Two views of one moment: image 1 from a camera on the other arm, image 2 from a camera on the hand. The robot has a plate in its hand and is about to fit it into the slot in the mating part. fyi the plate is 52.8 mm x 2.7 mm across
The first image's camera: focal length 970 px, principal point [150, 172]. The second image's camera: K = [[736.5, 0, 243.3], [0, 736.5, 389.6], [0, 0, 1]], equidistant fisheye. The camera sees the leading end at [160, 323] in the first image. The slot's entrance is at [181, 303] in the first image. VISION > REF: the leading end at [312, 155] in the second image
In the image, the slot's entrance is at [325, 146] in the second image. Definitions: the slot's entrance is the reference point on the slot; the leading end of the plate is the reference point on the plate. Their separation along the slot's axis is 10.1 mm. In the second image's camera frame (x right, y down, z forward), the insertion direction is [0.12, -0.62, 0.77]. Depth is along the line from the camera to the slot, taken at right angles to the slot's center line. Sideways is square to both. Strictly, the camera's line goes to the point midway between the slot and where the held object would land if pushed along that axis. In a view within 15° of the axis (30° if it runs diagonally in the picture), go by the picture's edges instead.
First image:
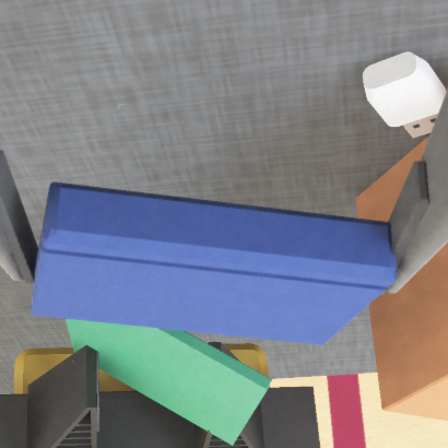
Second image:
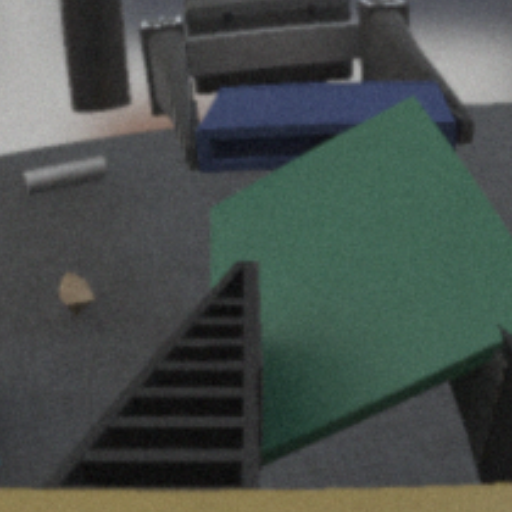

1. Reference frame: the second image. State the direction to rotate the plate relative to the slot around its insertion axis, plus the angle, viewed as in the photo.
clockwise, 26°
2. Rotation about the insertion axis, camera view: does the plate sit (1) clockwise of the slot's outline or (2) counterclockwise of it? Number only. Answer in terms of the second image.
2
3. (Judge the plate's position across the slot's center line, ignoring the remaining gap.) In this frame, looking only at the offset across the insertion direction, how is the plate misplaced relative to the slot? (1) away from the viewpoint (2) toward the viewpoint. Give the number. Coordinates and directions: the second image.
2
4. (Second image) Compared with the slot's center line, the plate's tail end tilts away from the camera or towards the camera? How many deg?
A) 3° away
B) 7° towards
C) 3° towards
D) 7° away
A
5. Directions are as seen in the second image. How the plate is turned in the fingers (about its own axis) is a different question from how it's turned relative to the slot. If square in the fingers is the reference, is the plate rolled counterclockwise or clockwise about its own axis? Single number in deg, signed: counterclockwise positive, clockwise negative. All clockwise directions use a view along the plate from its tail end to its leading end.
32
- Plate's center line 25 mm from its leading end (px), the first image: [158, 350]
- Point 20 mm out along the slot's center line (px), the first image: [164, 332]
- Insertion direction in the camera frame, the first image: [0.17, -0.44, -0.88]
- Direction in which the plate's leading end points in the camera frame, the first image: [0.01, -0.40, -0.92]
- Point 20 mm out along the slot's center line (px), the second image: [323, 177]
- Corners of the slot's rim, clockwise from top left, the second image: [209, 141], [442, 135], [441, 154], [212, 160]
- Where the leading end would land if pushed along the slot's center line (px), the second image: [314, 141]
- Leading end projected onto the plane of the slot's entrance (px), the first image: [168, 308]
